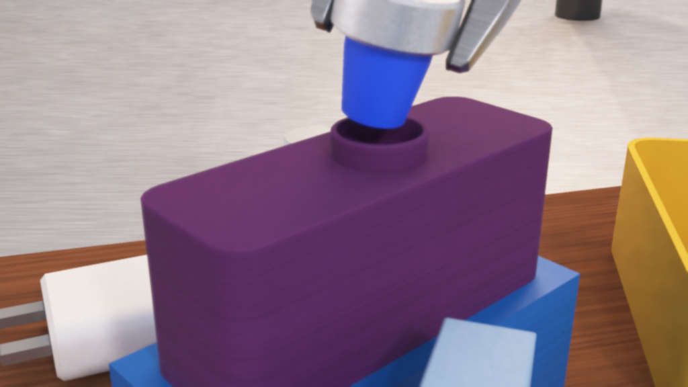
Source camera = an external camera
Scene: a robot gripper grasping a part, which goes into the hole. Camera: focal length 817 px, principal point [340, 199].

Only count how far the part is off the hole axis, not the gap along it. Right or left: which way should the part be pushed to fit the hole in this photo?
It should be pushed to the right.
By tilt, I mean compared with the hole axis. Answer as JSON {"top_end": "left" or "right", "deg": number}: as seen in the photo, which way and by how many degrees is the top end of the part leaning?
{"top_end": "right", "deg": 11}
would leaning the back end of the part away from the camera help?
yes
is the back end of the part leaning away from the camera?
no
